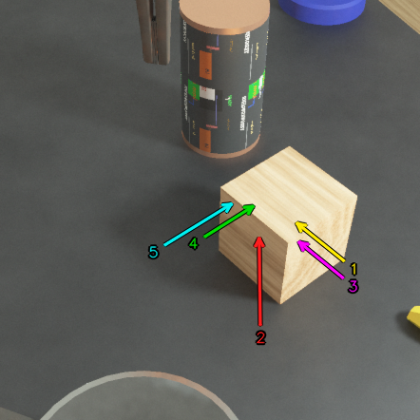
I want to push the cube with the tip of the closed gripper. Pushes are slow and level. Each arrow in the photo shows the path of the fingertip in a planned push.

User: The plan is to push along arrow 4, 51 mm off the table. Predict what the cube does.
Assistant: It slides, and turns clockwise by about 10° (seen from above).
